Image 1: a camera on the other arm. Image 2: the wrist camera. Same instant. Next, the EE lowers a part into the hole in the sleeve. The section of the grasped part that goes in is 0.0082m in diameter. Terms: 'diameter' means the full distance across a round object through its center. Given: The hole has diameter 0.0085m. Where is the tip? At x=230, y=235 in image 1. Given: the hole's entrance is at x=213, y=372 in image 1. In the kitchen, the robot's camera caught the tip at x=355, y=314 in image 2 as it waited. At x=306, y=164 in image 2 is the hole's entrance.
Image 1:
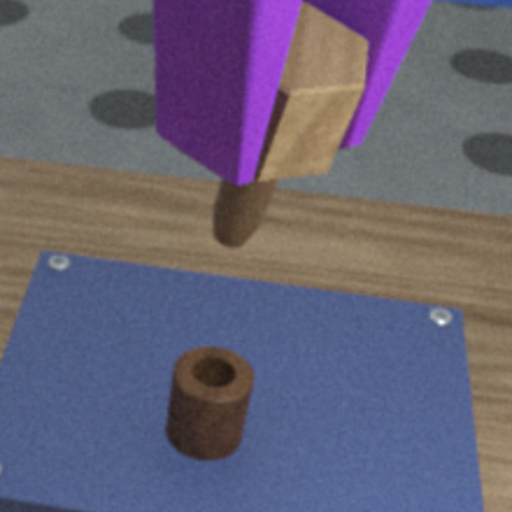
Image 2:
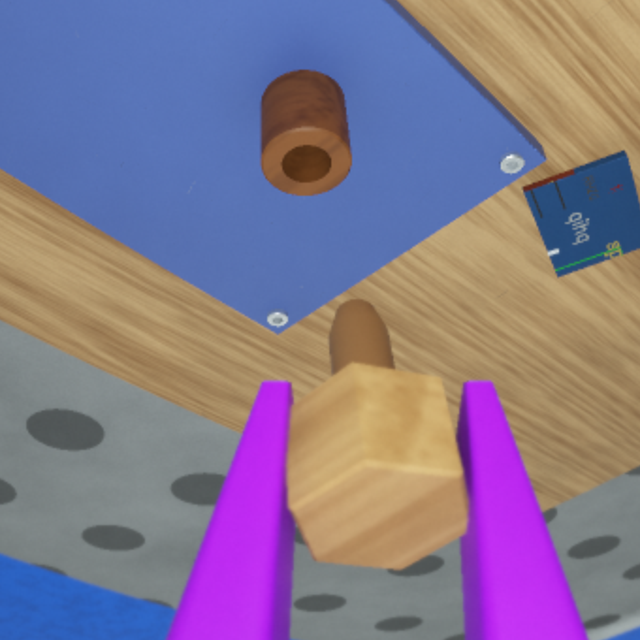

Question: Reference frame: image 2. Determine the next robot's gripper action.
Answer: Swing the part's back end 10.9 deg away from the camera, pivoting on its tip. Move the part 5.5 mm left and 3.0 mm away from the camera. Then push it straight in.
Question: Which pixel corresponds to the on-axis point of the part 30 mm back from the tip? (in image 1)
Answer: x=286, y=78
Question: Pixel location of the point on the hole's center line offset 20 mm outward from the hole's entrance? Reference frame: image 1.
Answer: x=227, y=289
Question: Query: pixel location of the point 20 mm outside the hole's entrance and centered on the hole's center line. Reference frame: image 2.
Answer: x=312, y=250
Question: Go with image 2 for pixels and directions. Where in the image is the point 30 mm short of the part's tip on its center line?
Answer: x=379, y=484
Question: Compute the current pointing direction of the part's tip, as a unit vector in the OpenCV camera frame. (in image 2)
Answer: [-0.11, -0.58, 0.81]
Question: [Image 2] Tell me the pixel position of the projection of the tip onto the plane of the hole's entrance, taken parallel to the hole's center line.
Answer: x=337, y=148
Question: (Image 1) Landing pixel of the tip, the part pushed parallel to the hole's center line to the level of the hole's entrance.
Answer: x=204, y=392
